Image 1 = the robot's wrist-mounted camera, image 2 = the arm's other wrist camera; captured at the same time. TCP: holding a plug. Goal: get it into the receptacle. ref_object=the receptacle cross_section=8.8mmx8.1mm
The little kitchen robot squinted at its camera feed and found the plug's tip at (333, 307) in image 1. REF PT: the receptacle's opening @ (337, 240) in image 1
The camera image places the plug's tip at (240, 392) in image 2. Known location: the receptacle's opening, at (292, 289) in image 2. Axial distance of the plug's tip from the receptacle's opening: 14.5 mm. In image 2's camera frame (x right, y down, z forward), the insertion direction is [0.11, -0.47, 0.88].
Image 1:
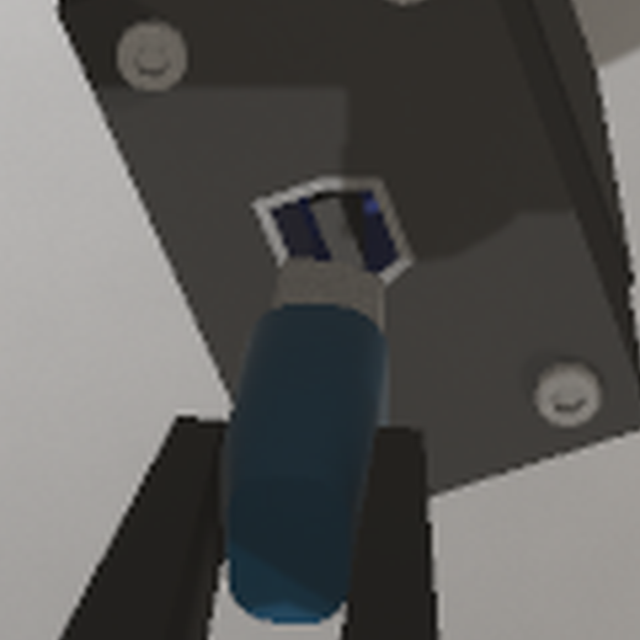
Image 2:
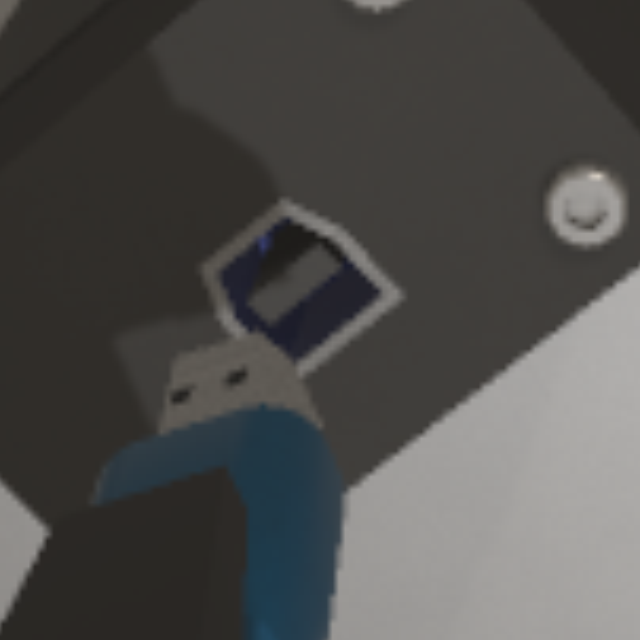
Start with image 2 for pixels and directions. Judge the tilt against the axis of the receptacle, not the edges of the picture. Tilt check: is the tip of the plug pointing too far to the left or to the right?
left

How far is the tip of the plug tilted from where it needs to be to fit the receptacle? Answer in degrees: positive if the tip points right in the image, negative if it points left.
-4.3°

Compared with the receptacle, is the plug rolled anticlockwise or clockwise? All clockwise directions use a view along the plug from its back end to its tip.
Clockwise

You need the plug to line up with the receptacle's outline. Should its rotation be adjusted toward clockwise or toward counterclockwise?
It should be adjusted toward counterclockwise.

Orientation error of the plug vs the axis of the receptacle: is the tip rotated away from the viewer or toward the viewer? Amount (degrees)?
Toward, 2.5 degrees

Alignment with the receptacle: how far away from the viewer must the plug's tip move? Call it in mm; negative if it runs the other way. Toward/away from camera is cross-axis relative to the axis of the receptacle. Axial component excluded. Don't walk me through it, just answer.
-1

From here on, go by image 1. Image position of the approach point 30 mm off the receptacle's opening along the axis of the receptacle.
(335, 428)

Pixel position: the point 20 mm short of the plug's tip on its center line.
(307, 449)

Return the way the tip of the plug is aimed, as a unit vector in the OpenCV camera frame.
[0.06, -0.53, 0.85]

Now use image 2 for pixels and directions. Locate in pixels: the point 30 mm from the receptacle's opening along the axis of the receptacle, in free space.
(222, 495)

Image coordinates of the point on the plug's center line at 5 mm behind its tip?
(232, 432)

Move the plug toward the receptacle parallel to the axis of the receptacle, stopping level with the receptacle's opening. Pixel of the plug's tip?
(273, 298)

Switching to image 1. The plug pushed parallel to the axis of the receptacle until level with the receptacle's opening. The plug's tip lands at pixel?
(335, 223)
